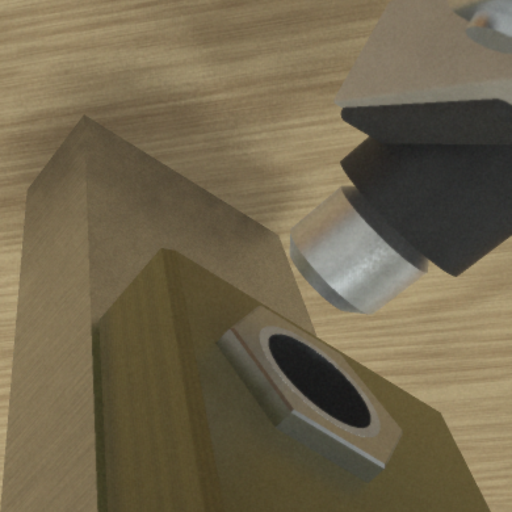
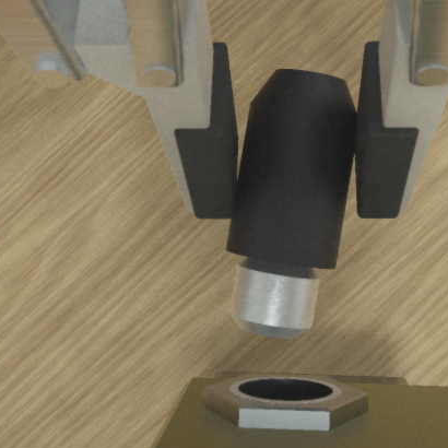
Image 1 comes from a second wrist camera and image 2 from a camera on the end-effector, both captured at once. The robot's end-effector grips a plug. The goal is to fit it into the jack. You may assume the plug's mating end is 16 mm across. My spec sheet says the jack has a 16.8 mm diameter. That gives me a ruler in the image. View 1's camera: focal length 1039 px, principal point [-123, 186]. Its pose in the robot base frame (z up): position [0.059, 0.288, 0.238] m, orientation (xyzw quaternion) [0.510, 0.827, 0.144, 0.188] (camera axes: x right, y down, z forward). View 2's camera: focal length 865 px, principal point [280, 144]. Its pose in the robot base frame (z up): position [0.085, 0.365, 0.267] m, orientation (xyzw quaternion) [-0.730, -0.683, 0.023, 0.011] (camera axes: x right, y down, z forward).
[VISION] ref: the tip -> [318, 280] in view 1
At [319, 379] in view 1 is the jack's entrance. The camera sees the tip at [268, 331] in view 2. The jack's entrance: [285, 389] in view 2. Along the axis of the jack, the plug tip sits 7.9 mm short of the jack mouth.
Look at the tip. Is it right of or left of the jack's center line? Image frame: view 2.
left
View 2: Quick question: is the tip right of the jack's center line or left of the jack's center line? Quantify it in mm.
3.4 mm left
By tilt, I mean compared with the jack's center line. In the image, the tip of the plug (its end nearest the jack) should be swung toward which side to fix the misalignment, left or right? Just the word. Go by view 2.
right
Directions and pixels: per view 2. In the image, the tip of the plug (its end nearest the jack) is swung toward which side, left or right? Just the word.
left
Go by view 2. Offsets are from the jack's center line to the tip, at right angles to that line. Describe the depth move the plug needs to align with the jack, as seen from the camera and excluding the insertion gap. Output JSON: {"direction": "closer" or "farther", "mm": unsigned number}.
{"direction": "closer", "mm": 12.1}
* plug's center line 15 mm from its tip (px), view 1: [404, 211]
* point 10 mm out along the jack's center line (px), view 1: [370, 329]
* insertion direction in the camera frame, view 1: [-0.49, 0.74, 0.45]
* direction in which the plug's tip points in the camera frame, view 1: [-0.61, 0.67, 0.43]
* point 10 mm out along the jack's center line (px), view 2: [287, 332]
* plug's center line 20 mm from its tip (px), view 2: [285, 227]
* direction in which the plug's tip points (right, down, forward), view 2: [-0.16, 0.99, -0.05]
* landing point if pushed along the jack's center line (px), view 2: [267, 373]
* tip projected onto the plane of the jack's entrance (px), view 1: [281, 318]
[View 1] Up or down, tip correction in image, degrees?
Down 6°
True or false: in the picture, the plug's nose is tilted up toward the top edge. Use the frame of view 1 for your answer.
True
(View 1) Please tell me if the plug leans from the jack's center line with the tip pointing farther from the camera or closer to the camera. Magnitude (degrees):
4 deg closer
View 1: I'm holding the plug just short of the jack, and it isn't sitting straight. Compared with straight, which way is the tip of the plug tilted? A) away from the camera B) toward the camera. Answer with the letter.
B
